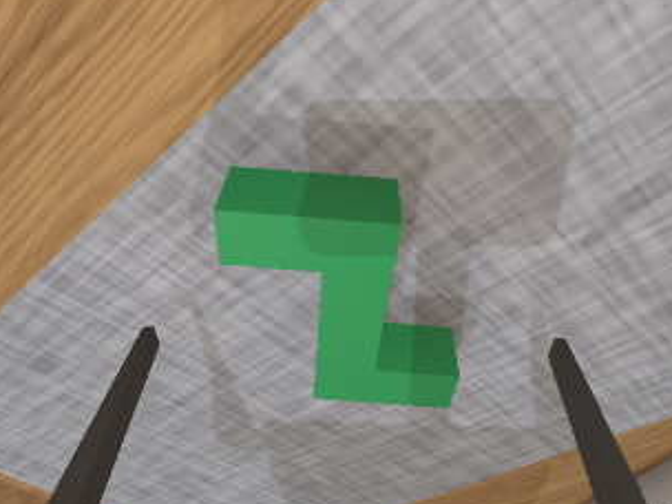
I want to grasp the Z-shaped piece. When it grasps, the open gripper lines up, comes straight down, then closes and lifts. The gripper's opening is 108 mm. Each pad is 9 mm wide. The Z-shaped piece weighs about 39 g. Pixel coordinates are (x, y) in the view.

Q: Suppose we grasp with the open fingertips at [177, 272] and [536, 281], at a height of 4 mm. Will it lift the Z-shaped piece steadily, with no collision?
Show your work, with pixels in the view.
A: Way in: clear.
The fingers overlap it by 15 mm from their tips.
Width at the pads: 18 mm
Once gripped, the pads press on it head-on.
Weight: about 39 g
Center of mass: [351, 300], 4 mm horizontally from the middle of where it's gripped
The pads can hold that.
Answer: Yes
